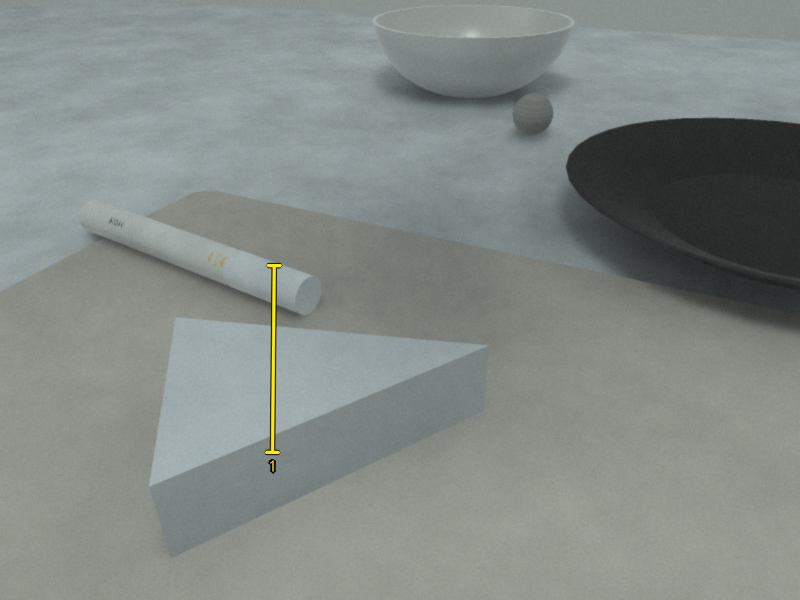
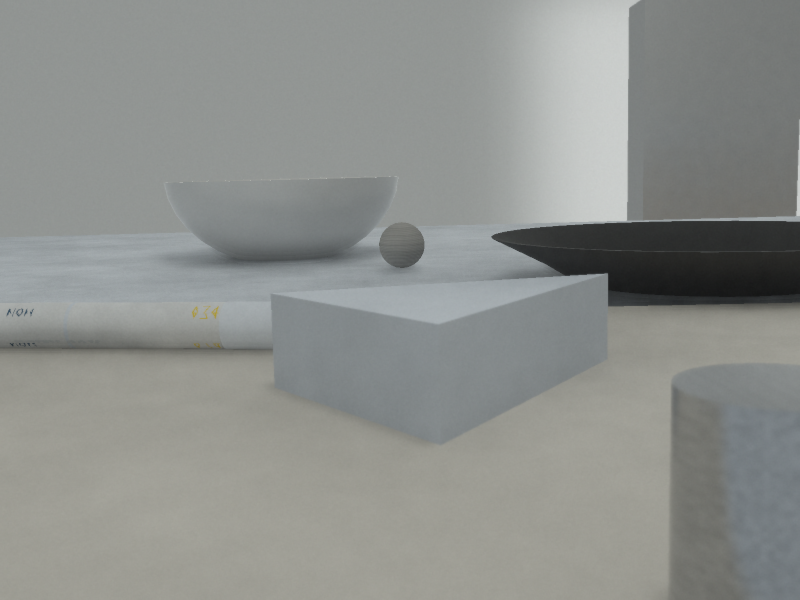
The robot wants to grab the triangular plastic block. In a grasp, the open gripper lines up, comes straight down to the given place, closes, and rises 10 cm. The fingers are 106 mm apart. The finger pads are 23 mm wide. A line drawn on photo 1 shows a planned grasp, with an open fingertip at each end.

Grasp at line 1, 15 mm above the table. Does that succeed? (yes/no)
no
